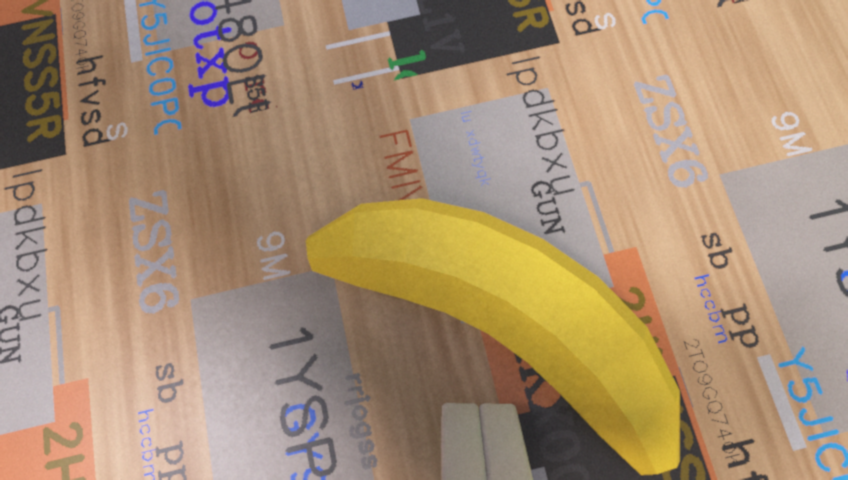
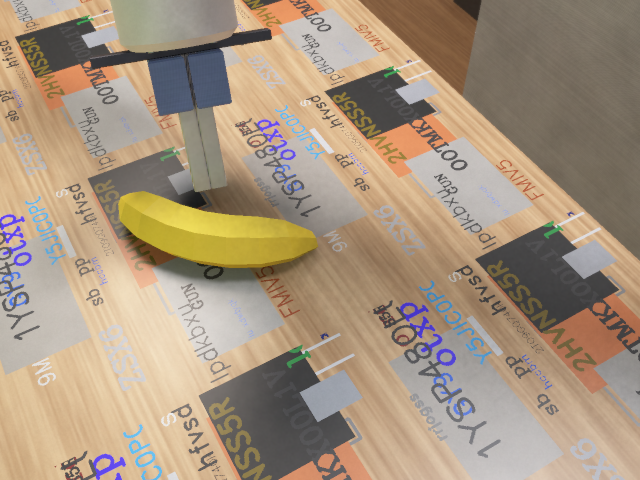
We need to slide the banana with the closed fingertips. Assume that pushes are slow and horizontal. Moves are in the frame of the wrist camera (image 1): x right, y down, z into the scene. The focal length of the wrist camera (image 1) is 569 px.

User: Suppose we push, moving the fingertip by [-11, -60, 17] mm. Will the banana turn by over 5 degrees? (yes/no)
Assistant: yes
